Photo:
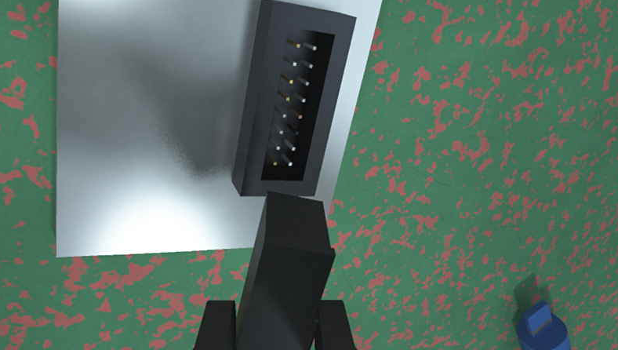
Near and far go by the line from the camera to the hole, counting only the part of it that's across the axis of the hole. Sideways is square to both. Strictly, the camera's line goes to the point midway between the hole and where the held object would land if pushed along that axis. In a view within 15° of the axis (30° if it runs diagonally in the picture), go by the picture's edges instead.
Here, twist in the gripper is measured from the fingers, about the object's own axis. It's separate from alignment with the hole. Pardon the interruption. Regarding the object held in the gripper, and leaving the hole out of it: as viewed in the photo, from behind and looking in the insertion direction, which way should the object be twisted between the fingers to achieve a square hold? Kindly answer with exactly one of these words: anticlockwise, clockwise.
anticlockwise
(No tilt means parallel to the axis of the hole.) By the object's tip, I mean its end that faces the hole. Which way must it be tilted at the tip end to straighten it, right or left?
left
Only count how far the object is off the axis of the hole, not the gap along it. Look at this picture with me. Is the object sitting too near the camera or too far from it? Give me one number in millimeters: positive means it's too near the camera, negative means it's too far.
-13.3 mm
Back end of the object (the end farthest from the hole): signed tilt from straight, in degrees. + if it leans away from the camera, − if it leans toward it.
-12°
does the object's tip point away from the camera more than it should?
yes
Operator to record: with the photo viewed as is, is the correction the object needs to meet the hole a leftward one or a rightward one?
Rightward
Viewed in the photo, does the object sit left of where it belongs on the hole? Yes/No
Yes
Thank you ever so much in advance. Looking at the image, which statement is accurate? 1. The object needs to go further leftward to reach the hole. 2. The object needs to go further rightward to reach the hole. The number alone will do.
2
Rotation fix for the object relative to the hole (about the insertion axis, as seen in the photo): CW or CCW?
CCW
